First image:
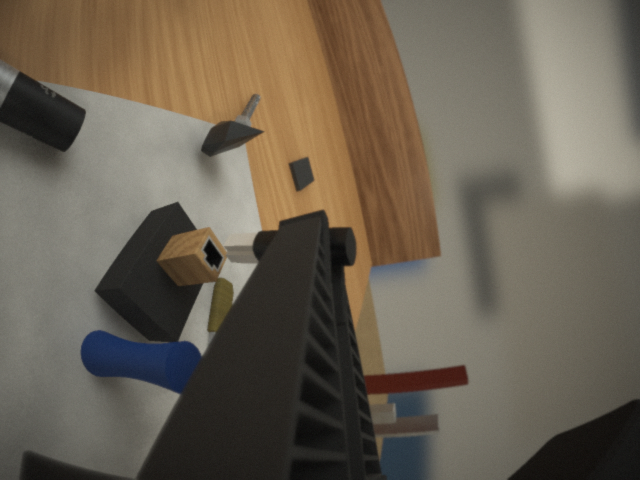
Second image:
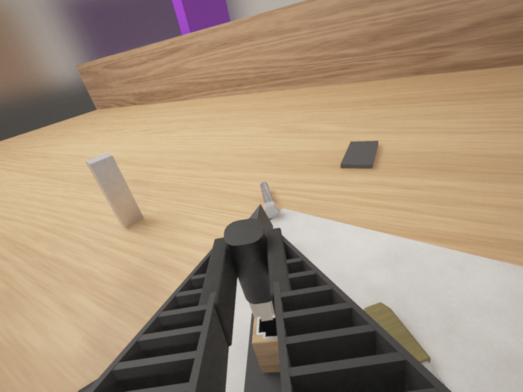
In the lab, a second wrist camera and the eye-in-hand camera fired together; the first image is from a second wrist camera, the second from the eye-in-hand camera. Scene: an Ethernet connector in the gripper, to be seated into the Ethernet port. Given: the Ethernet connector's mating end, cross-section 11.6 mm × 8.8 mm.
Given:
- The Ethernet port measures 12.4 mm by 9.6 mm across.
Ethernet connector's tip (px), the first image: (232, 248)
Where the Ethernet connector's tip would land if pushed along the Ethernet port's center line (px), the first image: (213, 252)
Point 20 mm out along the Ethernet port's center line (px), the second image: (263, 296)

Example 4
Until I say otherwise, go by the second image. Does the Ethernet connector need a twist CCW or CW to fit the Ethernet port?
It needs a 5.7° twist CW.
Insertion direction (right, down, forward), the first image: [-0.94, 0.16, 0.31]
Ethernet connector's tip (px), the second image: (266, 308)
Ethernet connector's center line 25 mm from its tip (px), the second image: (257, 277)
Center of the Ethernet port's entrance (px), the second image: (271, 324)
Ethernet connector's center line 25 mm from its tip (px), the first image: (283, 247)

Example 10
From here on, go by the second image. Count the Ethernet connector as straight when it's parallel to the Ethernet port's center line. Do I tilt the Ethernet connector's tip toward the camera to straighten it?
Yes.

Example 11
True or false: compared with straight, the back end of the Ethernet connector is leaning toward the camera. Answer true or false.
true
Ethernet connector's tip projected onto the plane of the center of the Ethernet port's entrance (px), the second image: (270, 323)
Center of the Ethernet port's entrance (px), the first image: (213, 254)
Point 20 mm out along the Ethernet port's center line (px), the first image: (250, 247)
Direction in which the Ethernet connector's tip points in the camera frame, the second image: [0.16, 0.77, 0.62]

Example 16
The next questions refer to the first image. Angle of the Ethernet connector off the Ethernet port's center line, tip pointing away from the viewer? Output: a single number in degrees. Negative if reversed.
5.3
